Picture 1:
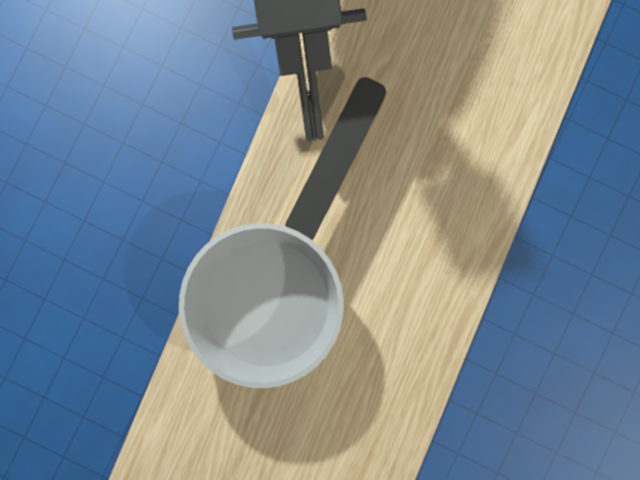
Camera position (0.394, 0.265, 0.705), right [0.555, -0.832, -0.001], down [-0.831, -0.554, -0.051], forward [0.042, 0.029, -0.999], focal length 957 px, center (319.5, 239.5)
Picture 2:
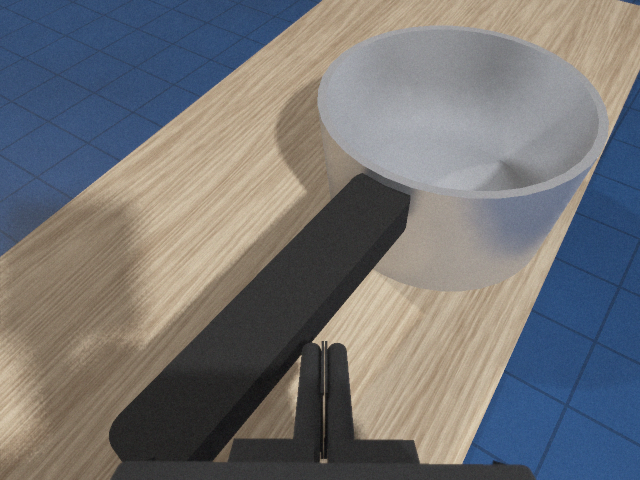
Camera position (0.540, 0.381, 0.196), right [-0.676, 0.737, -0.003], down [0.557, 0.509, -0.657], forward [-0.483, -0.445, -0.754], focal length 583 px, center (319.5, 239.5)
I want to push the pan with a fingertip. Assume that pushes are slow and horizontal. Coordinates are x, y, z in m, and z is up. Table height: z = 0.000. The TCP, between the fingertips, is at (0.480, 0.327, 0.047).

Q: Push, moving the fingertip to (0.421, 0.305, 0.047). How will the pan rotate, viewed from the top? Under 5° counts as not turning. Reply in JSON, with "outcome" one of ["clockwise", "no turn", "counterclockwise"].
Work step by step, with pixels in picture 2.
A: The push goes from (324, 369) to (390, 218).
In picture 2, it goes mostly up.
The center of mass is at (435, 178). Projected to the push's height, it's at (443, 137).
The push's line passes left of the center of mass.
Pushing up, left of the center of mass, turns it clockwise.
Answer: {"outcome": "clockwise"}
